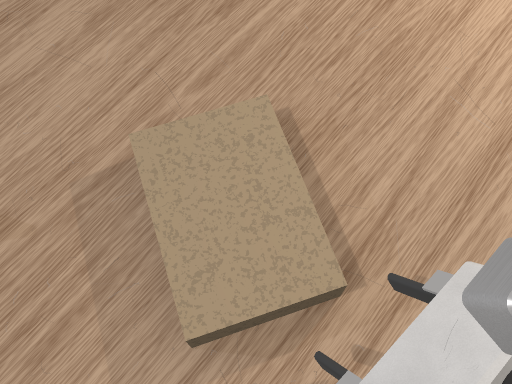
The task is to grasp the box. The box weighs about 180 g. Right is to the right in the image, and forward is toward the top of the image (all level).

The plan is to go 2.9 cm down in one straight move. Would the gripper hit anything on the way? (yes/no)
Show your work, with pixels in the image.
Path of the gripper's tip: (358, 319) to (351, 327)
Height above the table: 5.1 cm to 2.3 cm
Nothing is in the way.
Answer: no
